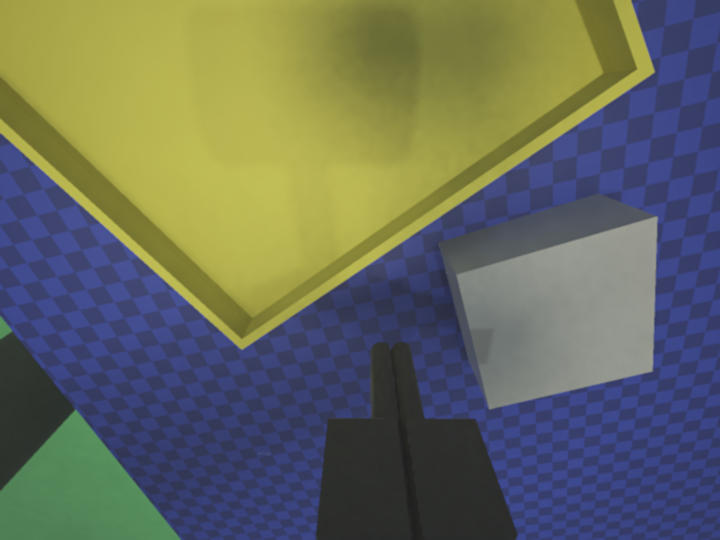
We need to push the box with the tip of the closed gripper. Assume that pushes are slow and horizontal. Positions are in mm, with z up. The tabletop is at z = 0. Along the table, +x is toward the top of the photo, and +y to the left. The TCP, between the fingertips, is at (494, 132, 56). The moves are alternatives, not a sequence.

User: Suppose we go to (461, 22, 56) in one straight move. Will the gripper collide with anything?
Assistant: No.

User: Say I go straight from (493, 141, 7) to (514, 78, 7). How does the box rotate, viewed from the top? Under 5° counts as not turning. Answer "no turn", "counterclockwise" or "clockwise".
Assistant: clockwise

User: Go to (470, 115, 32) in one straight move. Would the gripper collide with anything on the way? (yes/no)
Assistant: no

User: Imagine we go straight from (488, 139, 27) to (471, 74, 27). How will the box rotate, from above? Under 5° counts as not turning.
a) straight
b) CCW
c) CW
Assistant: b
